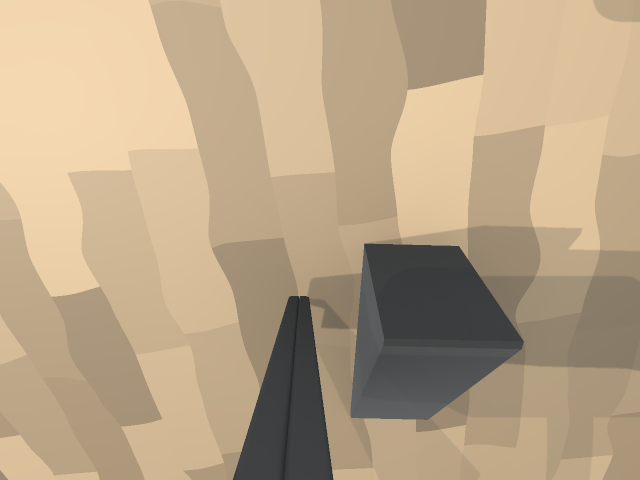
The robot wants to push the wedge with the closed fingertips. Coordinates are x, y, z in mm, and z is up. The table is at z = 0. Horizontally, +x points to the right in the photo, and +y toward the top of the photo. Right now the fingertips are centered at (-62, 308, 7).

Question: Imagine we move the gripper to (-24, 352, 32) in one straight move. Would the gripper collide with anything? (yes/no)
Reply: yes

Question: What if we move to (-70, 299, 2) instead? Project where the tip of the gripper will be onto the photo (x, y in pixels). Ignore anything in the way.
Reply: (277, 319)

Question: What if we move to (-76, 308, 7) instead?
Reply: (254, 305)
